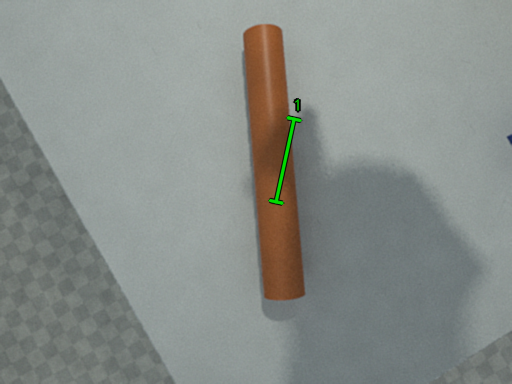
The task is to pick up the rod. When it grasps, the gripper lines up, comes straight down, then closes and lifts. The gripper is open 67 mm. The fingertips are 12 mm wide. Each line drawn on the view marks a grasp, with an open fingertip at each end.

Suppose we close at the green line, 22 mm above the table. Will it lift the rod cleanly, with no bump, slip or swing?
No
